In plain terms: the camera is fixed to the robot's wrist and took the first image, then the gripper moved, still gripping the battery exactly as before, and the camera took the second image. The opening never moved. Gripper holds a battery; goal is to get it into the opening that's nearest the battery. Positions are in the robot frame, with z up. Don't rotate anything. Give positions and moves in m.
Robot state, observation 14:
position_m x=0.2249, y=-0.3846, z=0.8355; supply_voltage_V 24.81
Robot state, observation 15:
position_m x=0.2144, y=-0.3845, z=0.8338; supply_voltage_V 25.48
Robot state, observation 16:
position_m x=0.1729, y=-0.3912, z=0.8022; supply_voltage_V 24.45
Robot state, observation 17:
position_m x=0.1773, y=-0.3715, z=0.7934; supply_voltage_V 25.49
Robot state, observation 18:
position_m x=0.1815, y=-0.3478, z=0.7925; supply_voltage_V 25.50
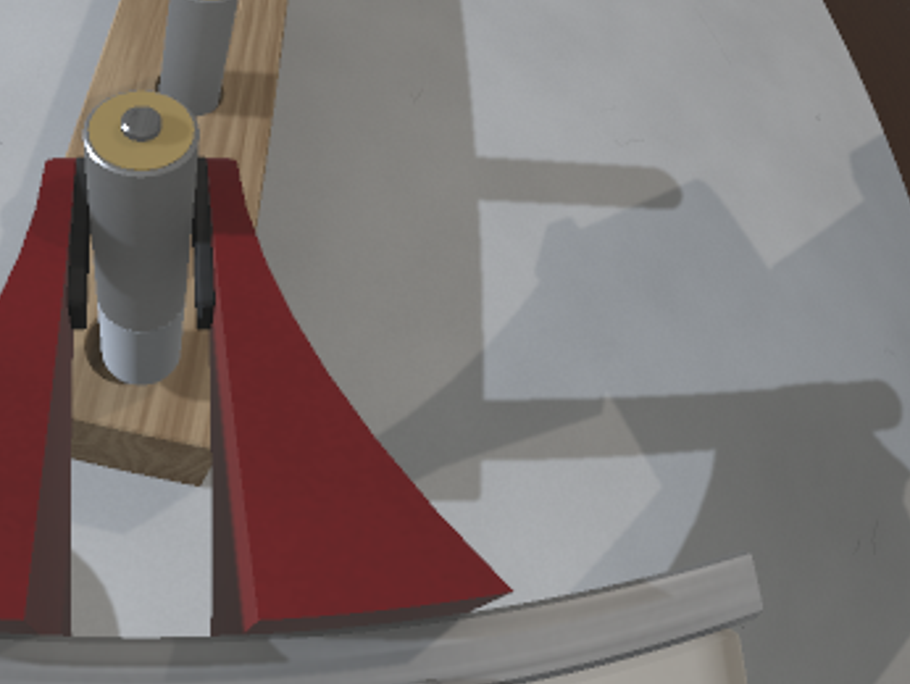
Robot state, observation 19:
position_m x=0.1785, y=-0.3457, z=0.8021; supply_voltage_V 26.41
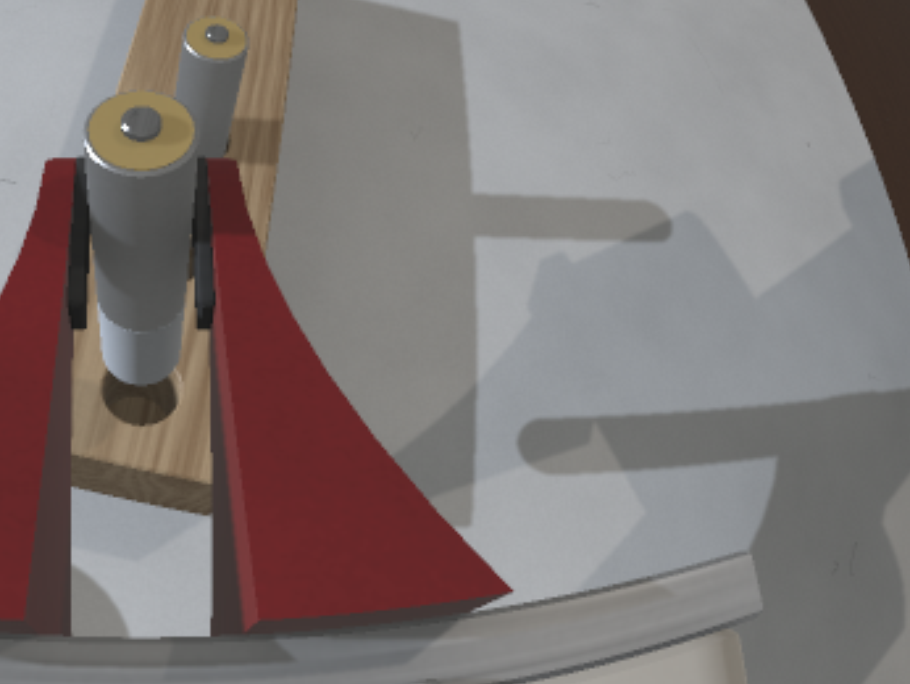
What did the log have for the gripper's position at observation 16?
x=0.1729, y=-0.3912, z=0.8022
